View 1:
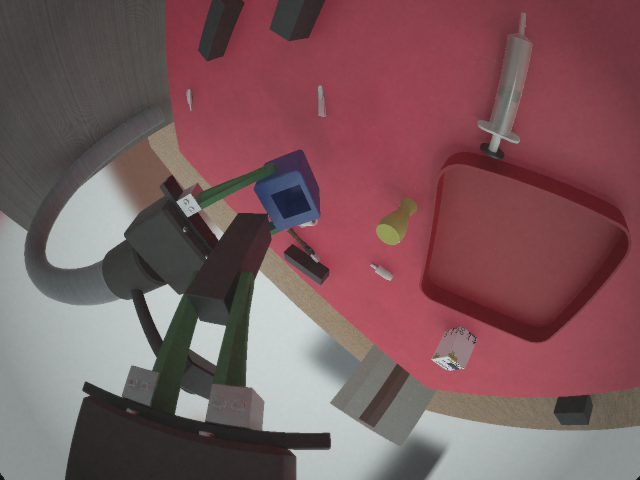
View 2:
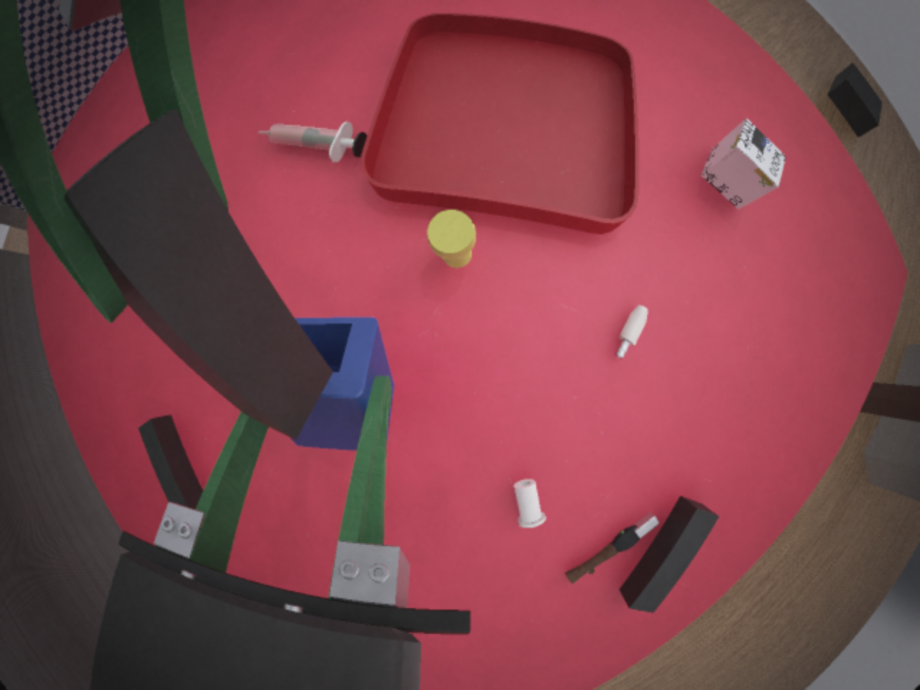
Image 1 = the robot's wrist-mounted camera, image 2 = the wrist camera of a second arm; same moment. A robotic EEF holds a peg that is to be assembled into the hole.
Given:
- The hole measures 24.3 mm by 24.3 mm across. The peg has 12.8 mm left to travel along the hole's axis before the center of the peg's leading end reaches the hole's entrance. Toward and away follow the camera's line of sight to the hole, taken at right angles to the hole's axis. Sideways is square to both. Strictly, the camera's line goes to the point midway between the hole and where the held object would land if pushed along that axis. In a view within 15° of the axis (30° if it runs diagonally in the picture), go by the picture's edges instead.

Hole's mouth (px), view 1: (291, 202)
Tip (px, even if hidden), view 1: (255, 226)
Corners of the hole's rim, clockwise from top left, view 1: (270, 195), (299, 184), (311, 209), (283, 219)
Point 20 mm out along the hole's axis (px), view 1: (289, 217)
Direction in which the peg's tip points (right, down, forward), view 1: [0.10, -0.57, 0.82]
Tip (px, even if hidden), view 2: (287, 394)
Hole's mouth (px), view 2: (317, 346)
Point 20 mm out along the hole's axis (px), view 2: (301, 309)
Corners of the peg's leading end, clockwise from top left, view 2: (281, 357), (332, 374), (296, 439), (246, 413)
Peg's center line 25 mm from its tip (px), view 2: (243, 348)
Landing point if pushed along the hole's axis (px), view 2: (301, 415)
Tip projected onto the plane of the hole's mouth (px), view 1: (258, 216)
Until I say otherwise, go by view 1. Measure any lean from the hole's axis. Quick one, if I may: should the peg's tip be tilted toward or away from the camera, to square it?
Toward
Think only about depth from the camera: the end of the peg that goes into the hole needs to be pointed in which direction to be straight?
Toward the camera
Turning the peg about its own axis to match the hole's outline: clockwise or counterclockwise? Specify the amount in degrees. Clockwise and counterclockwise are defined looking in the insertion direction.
Counterclockwise, 19°
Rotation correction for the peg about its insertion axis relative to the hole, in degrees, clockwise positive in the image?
-19
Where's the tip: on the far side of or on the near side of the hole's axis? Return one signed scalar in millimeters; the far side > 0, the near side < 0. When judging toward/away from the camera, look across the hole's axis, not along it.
+20.6
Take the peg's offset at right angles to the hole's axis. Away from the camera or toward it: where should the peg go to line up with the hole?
Toward it
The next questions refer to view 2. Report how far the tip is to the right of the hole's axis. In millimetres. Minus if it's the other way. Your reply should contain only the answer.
-17.6
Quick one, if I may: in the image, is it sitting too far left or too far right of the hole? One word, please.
left
